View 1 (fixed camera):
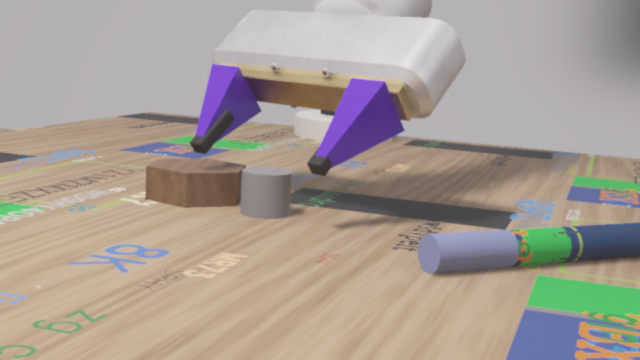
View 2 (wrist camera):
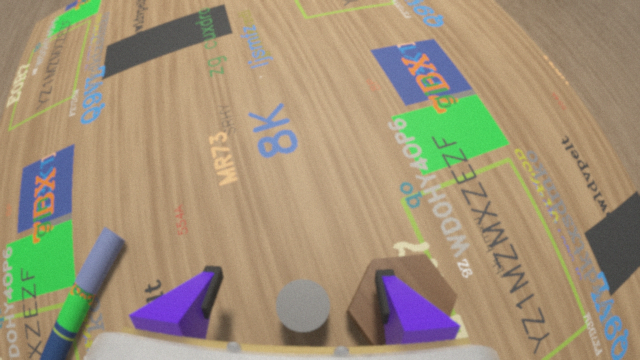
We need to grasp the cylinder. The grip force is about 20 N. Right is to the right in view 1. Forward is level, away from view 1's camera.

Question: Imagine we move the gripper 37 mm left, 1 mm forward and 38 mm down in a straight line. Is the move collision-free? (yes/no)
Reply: no
